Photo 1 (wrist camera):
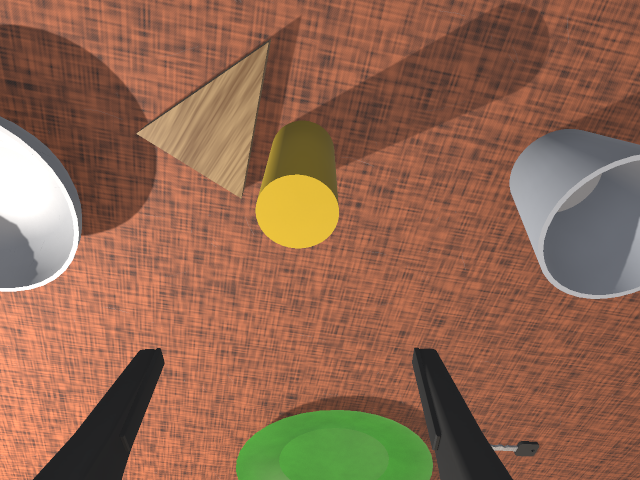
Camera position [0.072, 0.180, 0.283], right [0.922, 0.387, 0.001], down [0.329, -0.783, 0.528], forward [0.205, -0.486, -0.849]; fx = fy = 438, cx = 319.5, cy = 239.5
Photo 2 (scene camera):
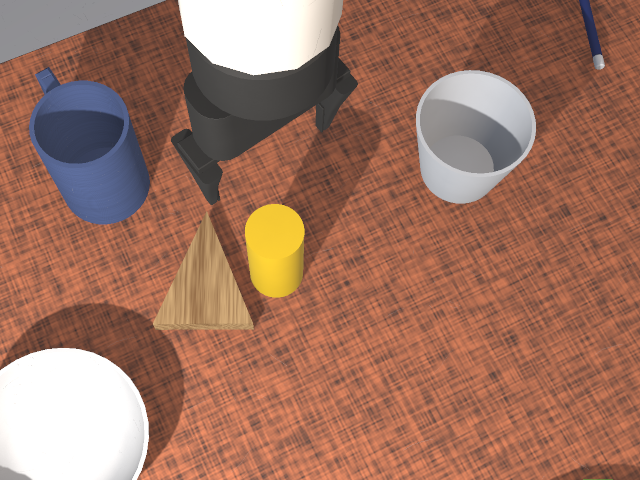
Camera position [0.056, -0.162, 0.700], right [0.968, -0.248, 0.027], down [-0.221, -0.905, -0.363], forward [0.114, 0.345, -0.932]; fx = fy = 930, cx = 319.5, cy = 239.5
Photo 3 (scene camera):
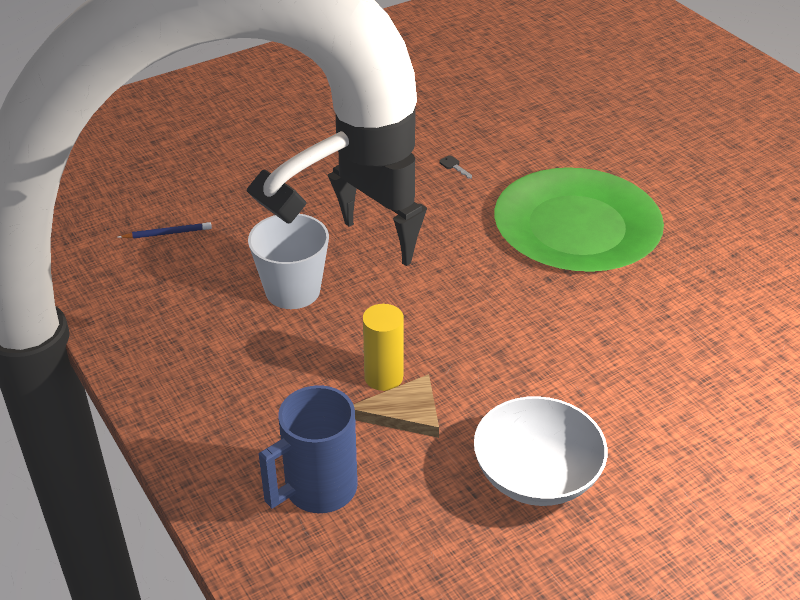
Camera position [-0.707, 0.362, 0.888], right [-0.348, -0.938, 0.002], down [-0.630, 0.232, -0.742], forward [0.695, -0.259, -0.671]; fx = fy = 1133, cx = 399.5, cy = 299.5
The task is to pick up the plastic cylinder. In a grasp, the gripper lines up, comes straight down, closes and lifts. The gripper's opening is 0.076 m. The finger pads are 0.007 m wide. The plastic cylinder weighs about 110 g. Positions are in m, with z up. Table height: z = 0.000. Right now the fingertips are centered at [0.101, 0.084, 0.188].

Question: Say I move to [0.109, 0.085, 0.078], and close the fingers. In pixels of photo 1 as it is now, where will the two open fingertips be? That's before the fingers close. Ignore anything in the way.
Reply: [242, 199] and [388, 198]

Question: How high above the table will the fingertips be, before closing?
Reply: 0.078 m

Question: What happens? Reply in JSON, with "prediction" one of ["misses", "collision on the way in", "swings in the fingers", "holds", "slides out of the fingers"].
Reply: {"prediction": "holds"}
